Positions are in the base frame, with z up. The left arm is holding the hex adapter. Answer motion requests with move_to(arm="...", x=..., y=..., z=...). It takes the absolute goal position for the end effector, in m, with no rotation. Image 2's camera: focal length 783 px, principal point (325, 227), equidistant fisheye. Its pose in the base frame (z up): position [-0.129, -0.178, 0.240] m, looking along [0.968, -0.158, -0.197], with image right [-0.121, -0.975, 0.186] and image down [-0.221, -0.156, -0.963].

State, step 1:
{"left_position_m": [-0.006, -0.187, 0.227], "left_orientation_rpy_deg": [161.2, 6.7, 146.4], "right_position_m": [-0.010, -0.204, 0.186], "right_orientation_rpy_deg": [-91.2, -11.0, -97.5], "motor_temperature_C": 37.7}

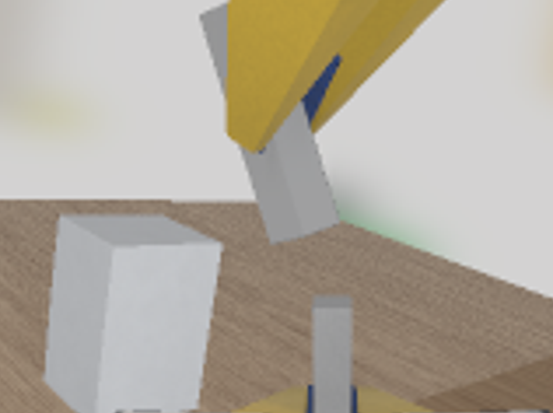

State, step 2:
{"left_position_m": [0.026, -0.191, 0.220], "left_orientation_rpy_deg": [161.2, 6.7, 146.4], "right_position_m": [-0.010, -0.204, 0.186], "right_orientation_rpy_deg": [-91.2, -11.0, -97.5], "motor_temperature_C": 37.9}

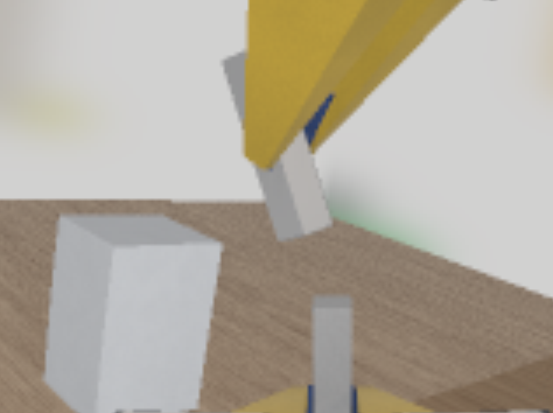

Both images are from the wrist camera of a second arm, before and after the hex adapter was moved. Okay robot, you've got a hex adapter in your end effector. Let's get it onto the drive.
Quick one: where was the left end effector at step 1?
[-0.006, -0.187, 0.227]
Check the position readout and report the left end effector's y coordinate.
-0.191 m
